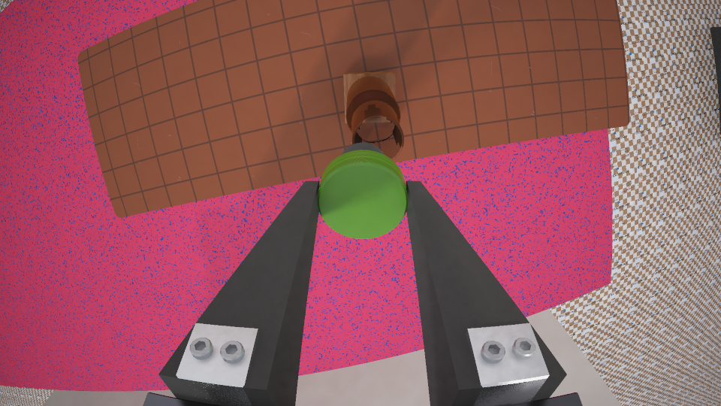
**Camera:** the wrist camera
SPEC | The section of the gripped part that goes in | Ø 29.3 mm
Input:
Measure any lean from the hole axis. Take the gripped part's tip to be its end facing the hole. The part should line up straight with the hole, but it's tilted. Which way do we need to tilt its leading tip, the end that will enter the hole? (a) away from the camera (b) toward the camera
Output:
a
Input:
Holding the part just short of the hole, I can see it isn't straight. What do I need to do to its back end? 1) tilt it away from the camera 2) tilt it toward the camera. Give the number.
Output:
2
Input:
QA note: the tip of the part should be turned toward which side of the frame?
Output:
Left
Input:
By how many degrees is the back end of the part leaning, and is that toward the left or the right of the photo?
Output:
1.9°, toward the left.
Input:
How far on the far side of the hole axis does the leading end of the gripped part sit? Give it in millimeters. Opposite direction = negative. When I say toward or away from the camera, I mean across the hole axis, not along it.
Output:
1
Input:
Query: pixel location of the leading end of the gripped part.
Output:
[362, 164]
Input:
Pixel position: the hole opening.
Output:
[378, 141]
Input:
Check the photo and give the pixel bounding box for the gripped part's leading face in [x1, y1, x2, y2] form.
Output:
[339, 142, 386, 184]
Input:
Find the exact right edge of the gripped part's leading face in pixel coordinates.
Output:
[386, 161]
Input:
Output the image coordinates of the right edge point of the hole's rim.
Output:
[401, 138]
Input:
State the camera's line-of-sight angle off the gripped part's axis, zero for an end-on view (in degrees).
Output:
26.5 degrees
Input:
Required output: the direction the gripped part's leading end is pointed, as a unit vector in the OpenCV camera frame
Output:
[0.00, -0.53, 0.85]
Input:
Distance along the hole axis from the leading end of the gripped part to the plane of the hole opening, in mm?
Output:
31 mm
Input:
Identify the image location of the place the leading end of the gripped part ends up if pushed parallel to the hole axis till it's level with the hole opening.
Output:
[361, 144]
